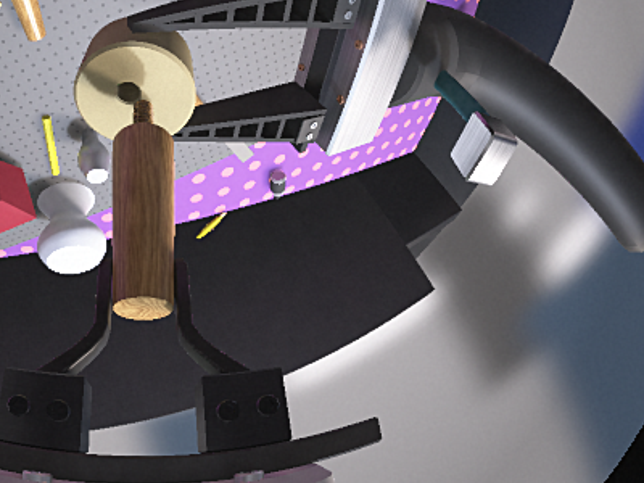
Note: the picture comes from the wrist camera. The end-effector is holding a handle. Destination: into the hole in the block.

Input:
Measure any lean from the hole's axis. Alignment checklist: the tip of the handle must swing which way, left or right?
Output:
right
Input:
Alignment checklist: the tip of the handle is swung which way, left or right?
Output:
left
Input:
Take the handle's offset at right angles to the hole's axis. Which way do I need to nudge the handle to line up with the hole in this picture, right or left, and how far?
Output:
Left, 7 mm
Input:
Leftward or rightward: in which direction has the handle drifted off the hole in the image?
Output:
Rightward
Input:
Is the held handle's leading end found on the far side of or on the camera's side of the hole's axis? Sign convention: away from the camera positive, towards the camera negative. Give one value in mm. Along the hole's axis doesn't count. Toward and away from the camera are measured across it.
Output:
5
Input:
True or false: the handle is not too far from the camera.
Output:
False
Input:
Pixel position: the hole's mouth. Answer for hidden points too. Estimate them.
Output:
(127, 93)
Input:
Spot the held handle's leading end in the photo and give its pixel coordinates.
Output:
(143, 107)
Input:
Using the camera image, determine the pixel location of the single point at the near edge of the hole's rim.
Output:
(129, 82)
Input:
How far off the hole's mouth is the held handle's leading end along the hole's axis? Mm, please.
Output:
2 mm
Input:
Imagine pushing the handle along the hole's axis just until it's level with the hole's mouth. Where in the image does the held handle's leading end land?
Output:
(143, 105)
